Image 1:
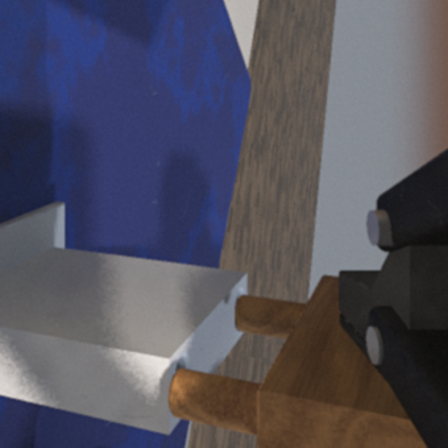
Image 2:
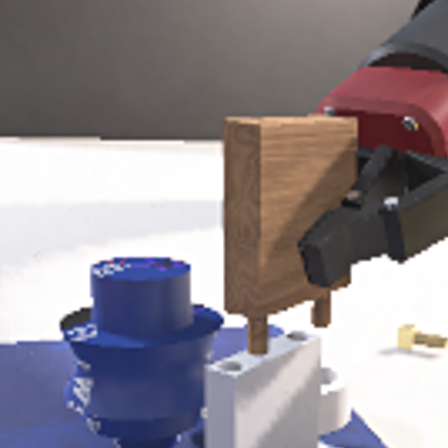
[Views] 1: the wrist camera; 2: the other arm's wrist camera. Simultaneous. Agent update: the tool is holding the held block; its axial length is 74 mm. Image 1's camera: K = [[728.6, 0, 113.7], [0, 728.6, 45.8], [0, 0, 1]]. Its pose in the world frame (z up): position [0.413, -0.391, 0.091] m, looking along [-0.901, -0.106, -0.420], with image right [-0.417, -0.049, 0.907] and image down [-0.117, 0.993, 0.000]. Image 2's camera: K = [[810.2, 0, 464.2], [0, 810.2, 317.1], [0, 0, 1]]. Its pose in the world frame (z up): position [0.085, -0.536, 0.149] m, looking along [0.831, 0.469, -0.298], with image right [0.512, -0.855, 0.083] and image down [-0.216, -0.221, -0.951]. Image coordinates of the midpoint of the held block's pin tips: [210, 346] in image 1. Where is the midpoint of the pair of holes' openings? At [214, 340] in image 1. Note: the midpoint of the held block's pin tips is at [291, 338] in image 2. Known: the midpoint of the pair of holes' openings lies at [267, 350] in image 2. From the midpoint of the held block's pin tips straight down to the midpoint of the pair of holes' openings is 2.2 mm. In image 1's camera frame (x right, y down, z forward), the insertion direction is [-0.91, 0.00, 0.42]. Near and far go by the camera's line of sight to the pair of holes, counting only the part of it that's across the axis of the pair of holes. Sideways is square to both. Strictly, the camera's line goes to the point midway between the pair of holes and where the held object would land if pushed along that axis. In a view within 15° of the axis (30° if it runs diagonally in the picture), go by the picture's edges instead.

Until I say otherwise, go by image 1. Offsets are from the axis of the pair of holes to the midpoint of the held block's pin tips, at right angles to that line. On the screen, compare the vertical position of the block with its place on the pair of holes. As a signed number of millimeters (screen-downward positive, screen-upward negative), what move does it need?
-1.1 mm
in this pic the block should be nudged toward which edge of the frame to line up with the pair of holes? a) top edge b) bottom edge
a
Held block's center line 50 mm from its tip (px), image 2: [294, 195]
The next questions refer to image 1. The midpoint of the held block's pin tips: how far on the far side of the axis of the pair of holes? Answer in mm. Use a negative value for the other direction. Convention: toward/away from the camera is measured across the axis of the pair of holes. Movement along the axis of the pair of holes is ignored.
-9.8
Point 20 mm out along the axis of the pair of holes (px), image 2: [268, 293]
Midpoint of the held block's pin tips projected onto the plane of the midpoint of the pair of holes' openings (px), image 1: [198, 344]
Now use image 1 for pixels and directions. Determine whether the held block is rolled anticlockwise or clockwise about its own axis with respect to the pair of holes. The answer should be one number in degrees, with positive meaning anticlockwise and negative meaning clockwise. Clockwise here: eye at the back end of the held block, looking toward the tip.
0
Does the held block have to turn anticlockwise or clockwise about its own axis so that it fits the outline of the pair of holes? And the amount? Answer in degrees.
0°
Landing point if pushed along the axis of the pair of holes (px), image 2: [291, 344]
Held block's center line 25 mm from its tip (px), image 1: [362, 373]
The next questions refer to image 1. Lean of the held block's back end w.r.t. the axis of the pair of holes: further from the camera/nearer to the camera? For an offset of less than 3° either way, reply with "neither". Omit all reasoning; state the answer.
neither
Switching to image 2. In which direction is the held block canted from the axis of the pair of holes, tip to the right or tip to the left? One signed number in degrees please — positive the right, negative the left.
0
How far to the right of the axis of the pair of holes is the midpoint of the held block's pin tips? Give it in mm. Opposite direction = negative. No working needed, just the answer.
7.8
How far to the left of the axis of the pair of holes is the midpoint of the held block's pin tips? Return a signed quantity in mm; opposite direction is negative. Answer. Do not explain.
-7.8
